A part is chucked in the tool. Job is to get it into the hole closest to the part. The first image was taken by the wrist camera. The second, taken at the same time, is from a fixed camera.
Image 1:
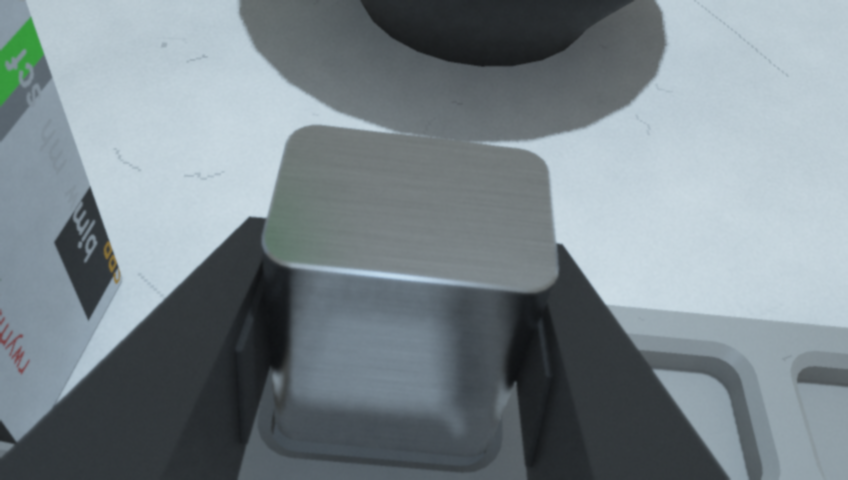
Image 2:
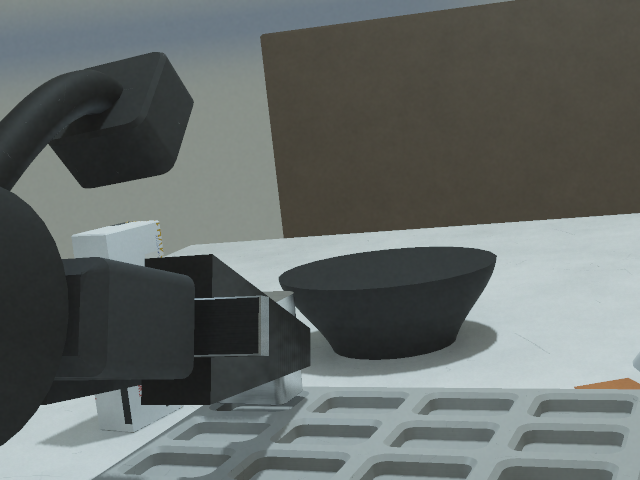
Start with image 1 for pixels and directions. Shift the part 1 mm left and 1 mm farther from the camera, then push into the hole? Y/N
Yes. It's already straight, so go ahead.
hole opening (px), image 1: (385, 382)
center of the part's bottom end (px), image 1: (388, 381)
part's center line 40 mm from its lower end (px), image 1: (414, 207)
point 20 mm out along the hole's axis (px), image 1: (392, 310)
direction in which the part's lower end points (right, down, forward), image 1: [-0.11, 0.65, 0.75]
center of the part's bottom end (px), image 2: (258, 396)
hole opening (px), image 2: (259, 400)
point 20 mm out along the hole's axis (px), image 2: (253, 353)
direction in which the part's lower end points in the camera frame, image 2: [0.09, 0.99, 0.14]
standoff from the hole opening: 2 mm
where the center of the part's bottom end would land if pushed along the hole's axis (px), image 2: (259, 401)
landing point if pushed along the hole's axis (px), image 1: (387, 388)

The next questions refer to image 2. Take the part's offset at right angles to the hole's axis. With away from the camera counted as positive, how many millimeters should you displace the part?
1 mm

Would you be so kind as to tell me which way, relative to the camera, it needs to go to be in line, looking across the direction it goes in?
Away from the camera
